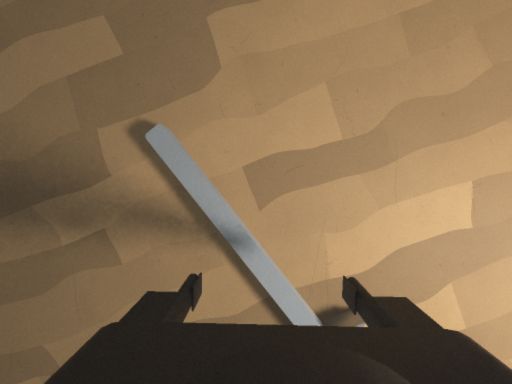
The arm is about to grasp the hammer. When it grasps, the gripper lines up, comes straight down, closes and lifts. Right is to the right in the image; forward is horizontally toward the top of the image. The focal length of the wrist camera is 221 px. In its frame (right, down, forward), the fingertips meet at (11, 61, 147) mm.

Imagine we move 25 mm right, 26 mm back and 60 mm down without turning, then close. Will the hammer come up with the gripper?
Yes
